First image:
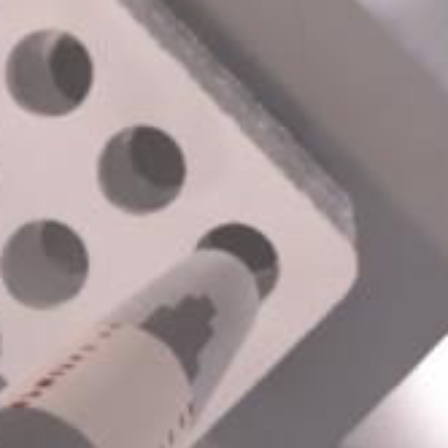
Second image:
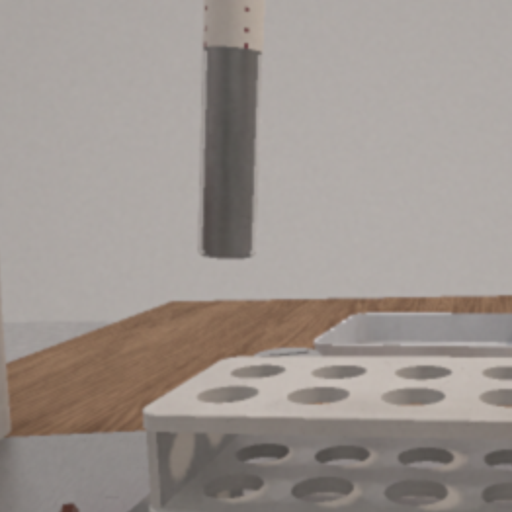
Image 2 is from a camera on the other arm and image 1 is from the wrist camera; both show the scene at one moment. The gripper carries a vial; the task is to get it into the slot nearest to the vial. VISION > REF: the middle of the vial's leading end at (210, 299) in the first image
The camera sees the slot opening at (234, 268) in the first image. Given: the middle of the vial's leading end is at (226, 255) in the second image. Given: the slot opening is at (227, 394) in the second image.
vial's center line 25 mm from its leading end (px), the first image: (178, 334)
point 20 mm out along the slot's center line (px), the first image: (223, 295)
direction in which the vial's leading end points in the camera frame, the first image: [0.08, 0.13, 0.99]
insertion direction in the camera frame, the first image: [0.03, 0.04, 1.00]
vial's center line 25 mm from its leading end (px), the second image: (229, 169)
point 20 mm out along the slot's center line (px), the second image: (224, 329)
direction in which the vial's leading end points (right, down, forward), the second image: [-0.06, 0.99, 0.13]
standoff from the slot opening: 43 mm
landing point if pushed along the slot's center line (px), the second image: (234, 398)
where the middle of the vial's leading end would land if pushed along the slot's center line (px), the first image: (236, 241)
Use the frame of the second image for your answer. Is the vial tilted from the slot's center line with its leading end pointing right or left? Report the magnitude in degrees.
5° left
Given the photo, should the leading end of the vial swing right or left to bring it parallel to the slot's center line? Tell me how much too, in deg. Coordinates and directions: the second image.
5° right
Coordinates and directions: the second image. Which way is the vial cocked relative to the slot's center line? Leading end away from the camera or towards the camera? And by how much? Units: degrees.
3° away
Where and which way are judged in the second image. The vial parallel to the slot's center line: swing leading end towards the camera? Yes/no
yes
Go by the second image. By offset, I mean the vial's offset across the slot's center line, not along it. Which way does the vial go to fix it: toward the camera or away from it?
Away from the camera, 5 mm.
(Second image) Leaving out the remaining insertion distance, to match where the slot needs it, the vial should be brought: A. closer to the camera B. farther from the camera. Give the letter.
B
